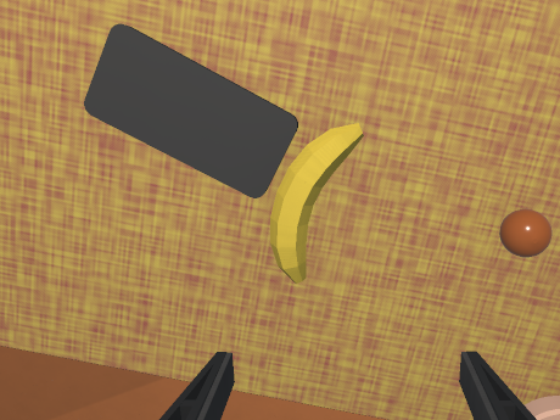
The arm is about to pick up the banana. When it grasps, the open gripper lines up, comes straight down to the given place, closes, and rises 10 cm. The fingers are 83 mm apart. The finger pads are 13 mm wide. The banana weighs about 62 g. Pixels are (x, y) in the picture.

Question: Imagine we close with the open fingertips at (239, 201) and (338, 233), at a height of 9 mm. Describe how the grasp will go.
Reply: It's held firmly, and lifts cleanly.
